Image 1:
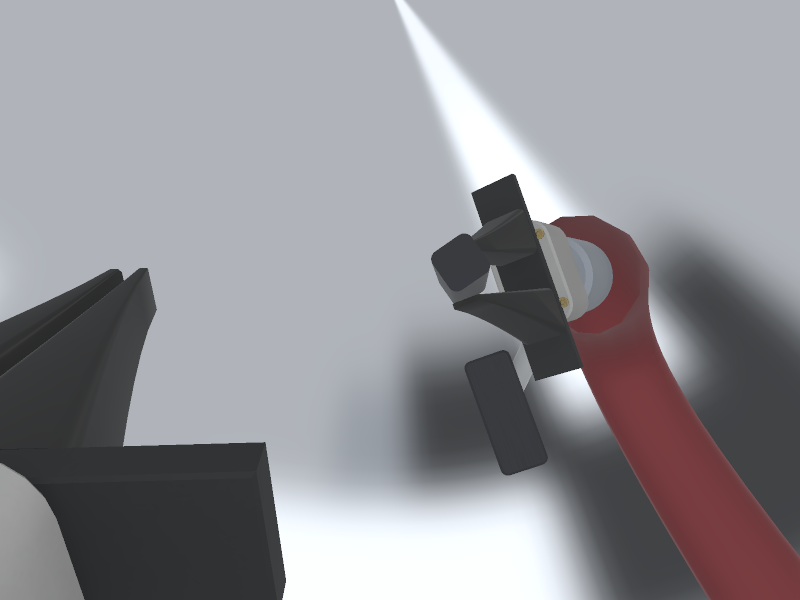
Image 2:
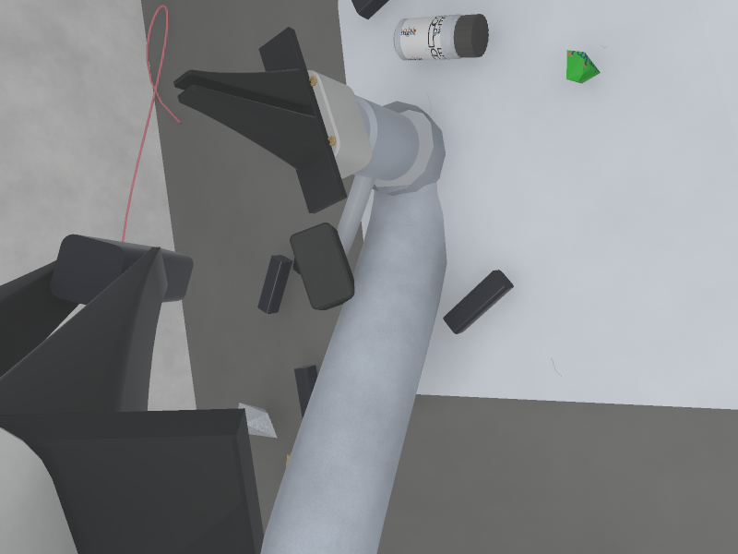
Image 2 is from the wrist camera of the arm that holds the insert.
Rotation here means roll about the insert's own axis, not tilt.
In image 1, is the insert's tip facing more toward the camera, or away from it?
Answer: toward

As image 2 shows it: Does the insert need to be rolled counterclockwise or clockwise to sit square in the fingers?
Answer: counterclockwise

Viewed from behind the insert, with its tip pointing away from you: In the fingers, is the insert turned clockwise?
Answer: yes
